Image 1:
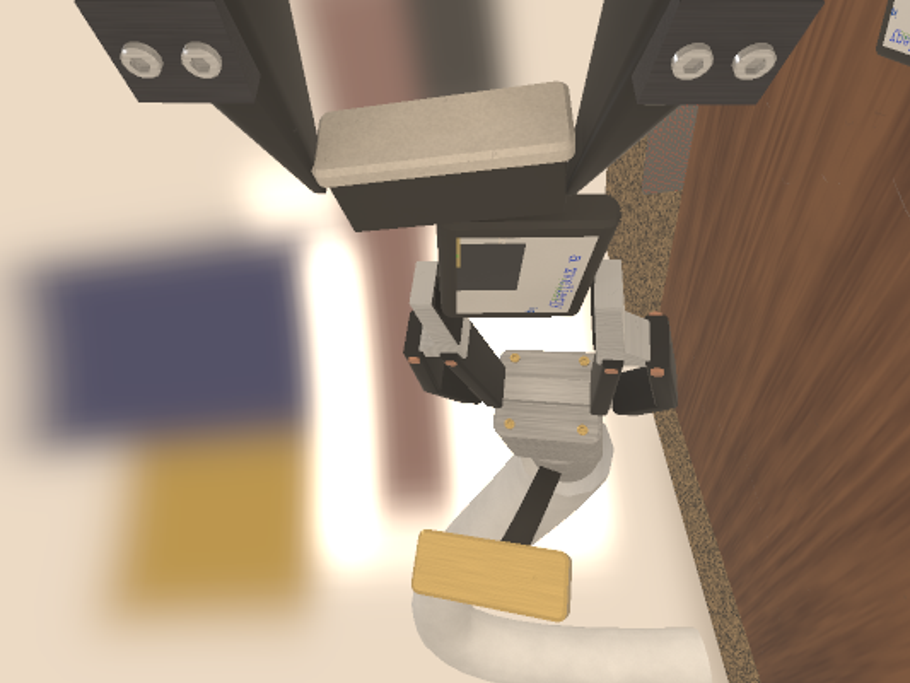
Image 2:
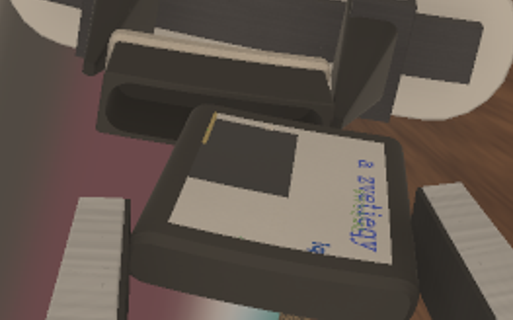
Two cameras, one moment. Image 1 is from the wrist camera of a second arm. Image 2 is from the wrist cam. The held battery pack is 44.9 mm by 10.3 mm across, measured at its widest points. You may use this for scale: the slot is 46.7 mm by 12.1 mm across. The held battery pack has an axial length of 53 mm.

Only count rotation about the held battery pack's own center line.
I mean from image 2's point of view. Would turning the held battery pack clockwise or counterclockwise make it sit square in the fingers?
Counterclockwise
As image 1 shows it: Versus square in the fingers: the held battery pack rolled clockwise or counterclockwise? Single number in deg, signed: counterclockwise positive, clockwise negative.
8
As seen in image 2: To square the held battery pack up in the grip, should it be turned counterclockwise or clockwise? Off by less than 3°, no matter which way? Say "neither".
Counterclockwise
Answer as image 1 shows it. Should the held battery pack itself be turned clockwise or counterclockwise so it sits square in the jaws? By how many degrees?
Clockwise, 8°
